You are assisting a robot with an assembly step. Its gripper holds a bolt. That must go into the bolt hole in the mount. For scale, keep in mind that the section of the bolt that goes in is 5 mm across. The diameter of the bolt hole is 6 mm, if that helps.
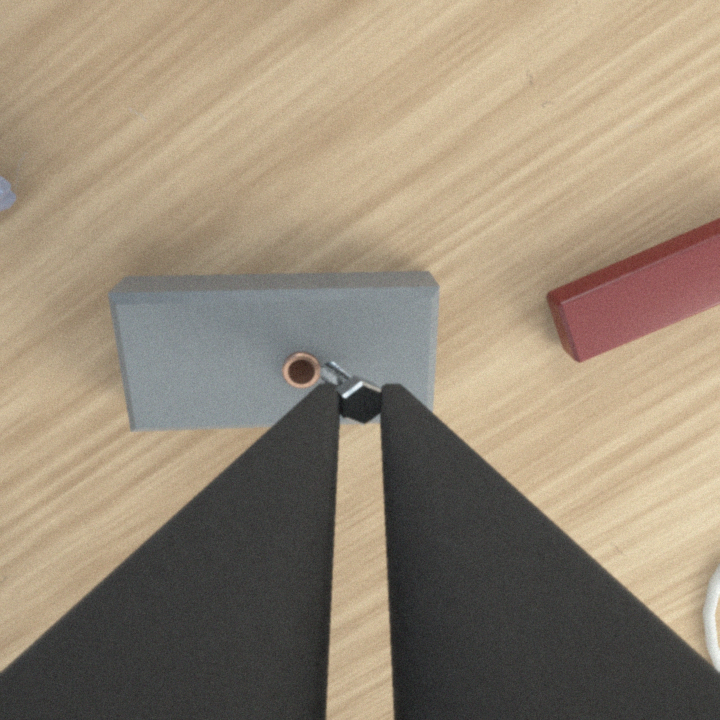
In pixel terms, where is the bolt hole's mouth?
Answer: [301, 372]
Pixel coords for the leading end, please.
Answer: [329, 372]
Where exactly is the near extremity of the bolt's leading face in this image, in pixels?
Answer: [329, 361]
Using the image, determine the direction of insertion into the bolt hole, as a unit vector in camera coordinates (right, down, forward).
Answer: [-0.07, -0.39, 0.92]
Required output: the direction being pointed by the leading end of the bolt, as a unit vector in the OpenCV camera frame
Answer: [-0.33, -0.26, 0.91]
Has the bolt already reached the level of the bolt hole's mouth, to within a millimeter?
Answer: yes
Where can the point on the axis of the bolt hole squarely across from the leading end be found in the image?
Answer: [301, 373]
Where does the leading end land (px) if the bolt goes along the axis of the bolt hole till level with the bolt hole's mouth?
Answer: [329, 370]
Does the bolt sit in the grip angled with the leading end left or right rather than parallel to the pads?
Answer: left
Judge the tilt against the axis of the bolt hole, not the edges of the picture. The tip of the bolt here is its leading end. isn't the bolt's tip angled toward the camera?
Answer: no
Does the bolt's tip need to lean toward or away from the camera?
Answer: It needs to lean toward the camera.
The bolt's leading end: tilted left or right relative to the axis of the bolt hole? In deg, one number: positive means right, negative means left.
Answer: -15
